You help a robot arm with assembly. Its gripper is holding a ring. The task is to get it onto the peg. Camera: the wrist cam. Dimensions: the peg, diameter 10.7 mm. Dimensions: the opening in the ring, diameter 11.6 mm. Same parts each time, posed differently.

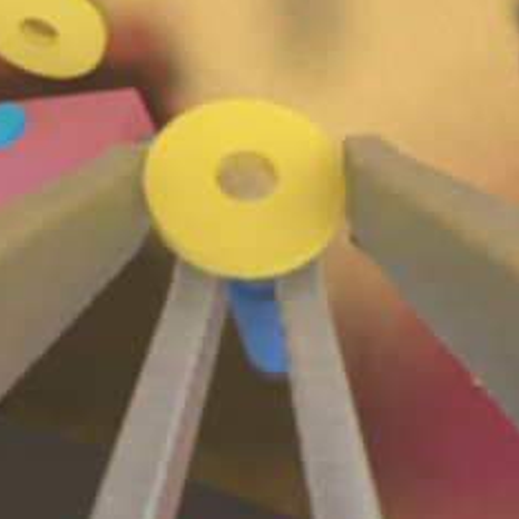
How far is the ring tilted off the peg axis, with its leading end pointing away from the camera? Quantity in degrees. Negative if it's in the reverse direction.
-3
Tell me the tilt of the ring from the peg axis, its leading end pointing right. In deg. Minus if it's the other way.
-11
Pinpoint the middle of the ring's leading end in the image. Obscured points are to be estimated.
(244, 188)
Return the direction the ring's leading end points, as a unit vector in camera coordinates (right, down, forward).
[-0.09, 0.61, 0.78]

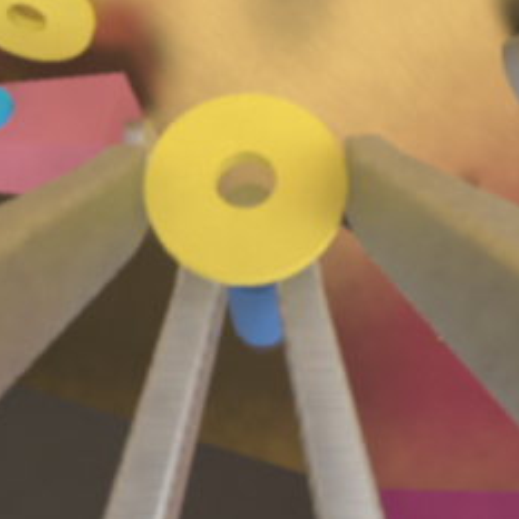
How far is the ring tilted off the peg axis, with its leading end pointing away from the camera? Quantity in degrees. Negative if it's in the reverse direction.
0
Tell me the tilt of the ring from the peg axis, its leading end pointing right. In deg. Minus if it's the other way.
0
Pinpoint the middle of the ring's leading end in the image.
(246, 189)
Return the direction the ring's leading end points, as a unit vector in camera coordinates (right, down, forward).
[0.04, 0.48, 0.88]

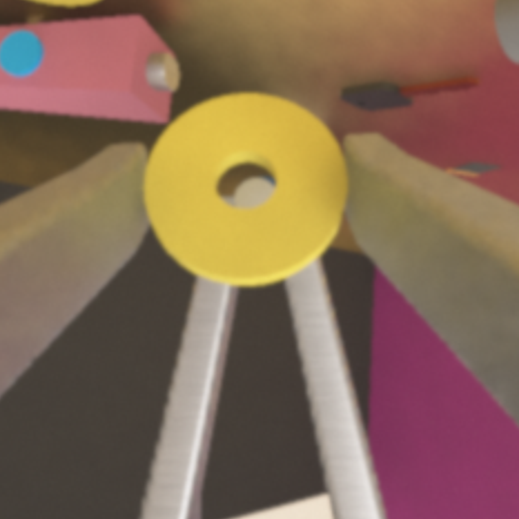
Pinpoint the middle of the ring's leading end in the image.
(246, 189)
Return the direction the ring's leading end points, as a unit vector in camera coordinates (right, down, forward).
[0.04, 0.48, 0.88]

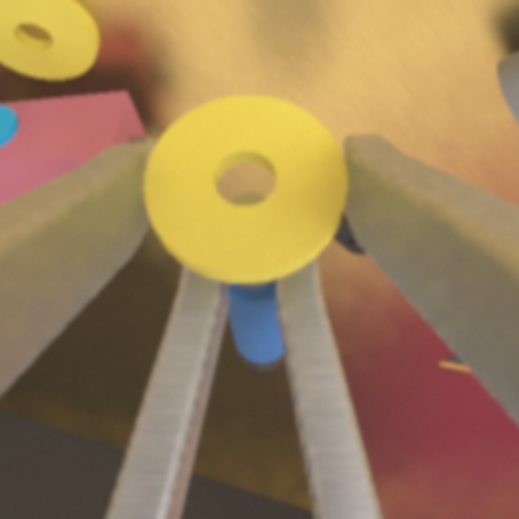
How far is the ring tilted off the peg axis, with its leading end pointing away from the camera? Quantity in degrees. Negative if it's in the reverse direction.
0
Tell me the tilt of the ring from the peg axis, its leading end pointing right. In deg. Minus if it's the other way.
0
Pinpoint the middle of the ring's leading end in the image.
(246, 188)
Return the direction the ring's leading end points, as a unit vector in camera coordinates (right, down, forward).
[0.04, 0.53, 0.85]

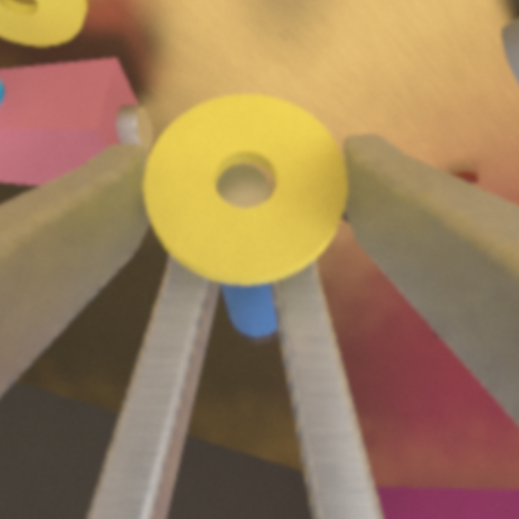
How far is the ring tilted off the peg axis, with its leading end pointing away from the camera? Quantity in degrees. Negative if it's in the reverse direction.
-1
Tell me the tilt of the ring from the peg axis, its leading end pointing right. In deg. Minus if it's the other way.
-2
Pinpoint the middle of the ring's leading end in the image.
(246, 189)
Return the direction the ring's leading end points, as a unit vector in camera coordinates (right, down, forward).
[0.01, 0.49, 0.87]

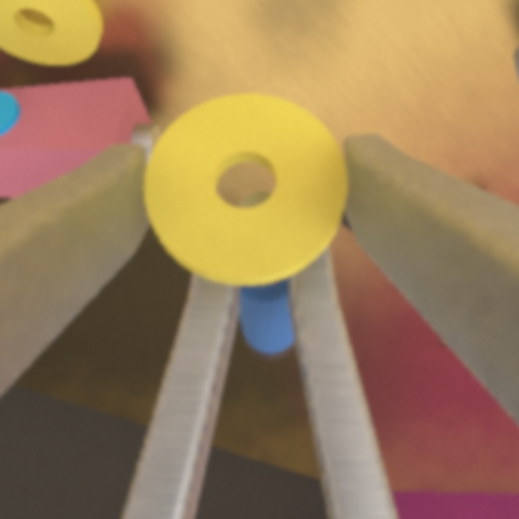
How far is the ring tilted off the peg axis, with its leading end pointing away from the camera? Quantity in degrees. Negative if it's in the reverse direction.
0
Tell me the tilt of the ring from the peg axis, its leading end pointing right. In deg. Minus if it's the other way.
0
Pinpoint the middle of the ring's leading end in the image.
(246, 189)
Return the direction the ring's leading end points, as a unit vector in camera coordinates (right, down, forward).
[0.04, 0.48, 0.88]

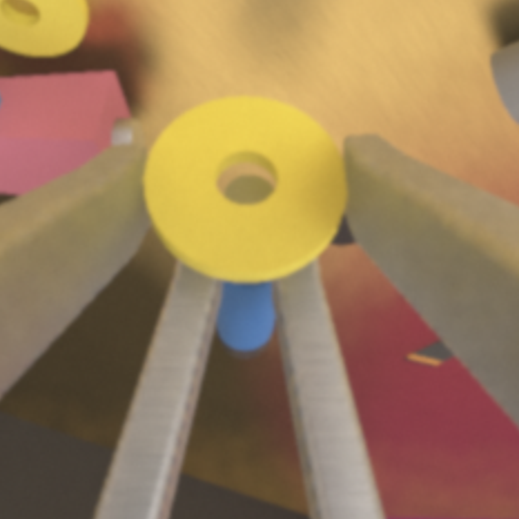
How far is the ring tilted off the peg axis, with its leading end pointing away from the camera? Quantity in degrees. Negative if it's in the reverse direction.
-2
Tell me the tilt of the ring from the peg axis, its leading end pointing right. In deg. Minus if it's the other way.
-1
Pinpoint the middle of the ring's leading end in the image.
(245, 188)
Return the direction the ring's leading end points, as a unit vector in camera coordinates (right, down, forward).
[-0.05, 0.55, 0.83]
